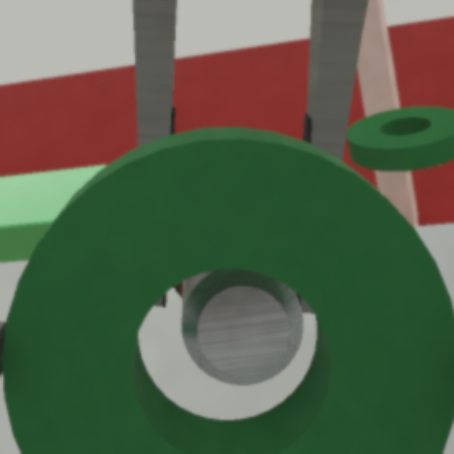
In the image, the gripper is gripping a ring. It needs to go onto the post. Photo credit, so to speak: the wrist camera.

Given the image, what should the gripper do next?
It's lined up and straight, so push it straight on.

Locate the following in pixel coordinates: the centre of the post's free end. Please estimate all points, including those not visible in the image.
[243, 331]

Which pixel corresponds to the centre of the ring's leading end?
[227, 331]

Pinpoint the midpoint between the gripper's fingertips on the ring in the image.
[229, 341]

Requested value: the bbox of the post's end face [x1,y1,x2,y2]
[197, 286, 289, 376]

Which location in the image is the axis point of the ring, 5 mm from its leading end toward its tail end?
[229, 348]

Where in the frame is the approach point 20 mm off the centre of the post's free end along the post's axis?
[255, 411]

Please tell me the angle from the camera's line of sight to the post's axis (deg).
21 deg

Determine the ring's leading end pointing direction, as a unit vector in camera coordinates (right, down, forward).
[0.00, -0.03, 1.00]

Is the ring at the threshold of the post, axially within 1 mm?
yes

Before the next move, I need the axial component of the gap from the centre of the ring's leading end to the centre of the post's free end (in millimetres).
0.2 mm

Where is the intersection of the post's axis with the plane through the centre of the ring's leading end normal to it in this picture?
[243, 332]

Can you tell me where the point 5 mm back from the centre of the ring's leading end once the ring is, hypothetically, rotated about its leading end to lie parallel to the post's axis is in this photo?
[229, 348]

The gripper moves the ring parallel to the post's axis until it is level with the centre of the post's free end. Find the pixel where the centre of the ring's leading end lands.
[227, 331]

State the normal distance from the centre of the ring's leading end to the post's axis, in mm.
1.9 mm
